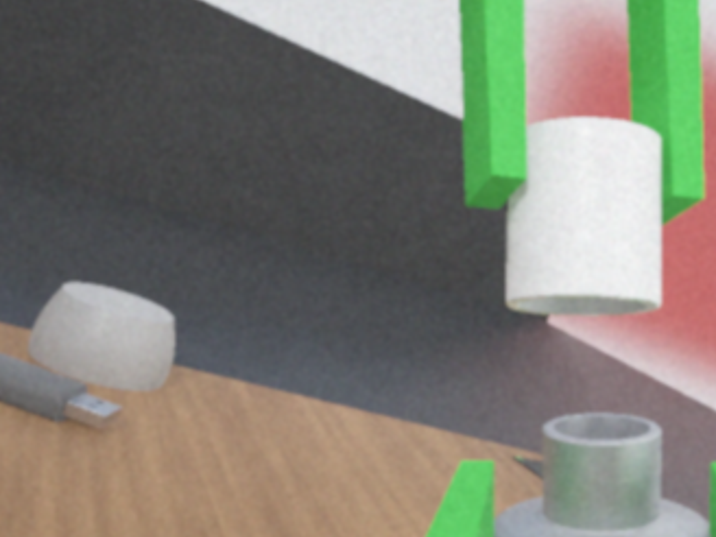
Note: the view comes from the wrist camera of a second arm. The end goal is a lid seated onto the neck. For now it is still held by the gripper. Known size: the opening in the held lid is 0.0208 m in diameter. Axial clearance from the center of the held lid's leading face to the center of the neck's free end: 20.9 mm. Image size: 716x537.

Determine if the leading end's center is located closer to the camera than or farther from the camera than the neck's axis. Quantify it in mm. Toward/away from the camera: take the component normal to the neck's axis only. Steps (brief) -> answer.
Leading end at (583, 306), neck at (602, 427)
Gap along the axis ≈ 20.9 mm
Pushed straight on, it lands at (582, 434)
Its miss has a component of 7.8 px closer to the camera
Scale that way ≈ 1.54 px/mm
Offset = 7.8 / 1.54 = 5.1 mm
=> closer, 5.1 mm
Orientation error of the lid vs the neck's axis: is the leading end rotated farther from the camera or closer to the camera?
closer
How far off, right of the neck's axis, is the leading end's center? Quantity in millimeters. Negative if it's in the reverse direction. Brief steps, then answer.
Leading end at (583, 306), neck at (602, 427)
Gap along the axis ≈ 20.9 mm
Pushed straight on, it lands at (582, 434)
Its miss has a component of 19.8 px left
Scale that way ≈ 6.08 px/mm
Offset = 19.8 / 6.08 = 3.3 mm
=> -3.3
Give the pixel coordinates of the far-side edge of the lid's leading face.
(583, 316)
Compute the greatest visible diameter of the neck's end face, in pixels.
119 px
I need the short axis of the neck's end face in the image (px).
30 px
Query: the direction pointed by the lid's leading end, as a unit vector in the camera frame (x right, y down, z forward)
[-0.02, 0.99, -0.12]
